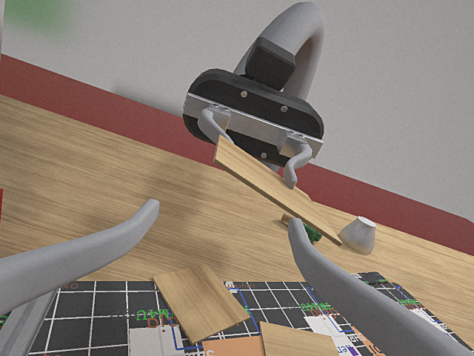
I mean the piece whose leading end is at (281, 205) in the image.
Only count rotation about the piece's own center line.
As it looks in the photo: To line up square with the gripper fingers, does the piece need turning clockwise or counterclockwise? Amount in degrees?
16° counterclockwise
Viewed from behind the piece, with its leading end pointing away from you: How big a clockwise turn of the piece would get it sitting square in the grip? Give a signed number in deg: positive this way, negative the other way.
16
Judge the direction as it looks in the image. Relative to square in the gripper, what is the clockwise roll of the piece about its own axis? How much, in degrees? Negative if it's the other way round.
16
